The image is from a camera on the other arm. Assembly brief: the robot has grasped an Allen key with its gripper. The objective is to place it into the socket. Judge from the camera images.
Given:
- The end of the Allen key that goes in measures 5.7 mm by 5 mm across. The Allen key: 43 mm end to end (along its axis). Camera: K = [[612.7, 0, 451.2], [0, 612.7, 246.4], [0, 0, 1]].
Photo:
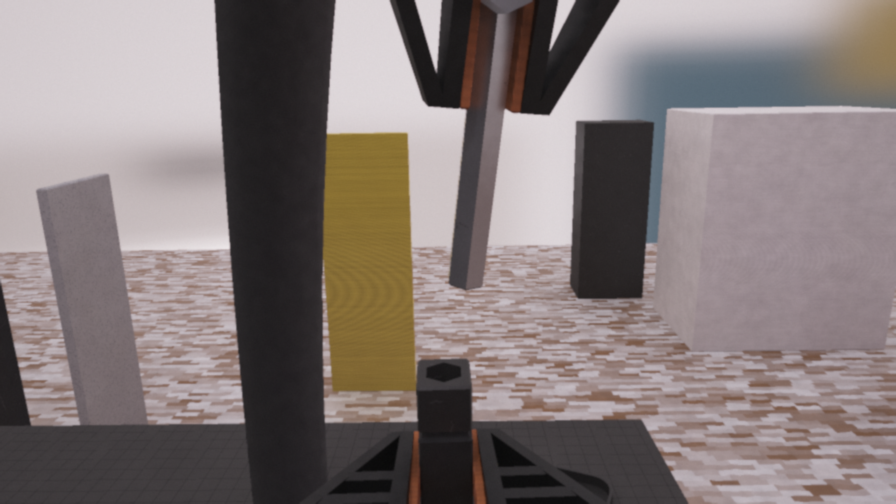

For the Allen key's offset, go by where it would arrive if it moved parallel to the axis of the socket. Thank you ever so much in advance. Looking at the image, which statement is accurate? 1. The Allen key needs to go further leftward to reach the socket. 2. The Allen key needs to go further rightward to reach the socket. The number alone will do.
1

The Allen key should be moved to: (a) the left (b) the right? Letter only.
a

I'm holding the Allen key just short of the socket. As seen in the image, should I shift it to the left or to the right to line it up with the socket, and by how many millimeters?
To the left, 4 mm

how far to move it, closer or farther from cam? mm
farther, 3 mm

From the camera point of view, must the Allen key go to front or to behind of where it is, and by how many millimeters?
To behind, 3 mm

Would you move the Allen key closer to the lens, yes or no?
No

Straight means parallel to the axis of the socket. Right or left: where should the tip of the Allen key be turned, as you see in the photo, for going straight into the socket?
right

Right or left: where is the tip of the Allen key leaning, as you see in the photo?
left

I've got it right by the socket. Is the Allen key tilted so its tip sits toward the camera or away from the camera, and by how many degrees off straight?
Tip away from the camera, 3°

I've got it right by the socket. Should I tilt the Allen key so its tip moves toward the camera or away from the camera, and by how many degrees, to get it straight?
Tip toward the camera, 3°
